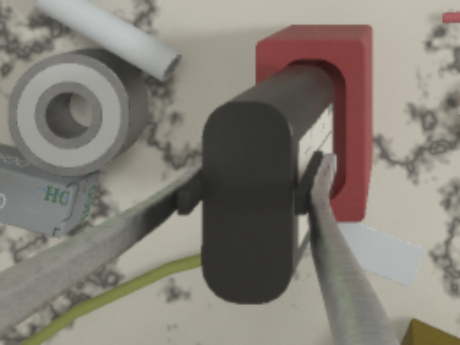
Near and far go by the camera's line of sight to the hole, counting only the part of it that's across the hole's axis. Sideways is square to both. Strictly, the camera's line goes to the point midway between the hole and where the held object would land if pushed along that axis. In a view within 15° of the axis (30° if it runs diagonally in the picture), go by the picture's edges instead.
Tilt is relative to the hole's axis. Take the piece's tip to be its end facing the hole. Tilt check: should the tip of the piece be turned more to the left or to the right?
left
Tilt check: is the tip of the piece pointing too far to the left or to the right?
right
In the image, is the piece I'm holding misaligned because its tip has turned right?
Yes
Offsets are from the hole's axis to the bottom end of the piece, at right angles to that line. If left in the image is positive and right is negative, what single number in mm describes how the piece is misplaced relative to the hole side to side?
+1 mm
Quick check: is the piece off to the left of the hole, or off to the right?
It's off to the left.
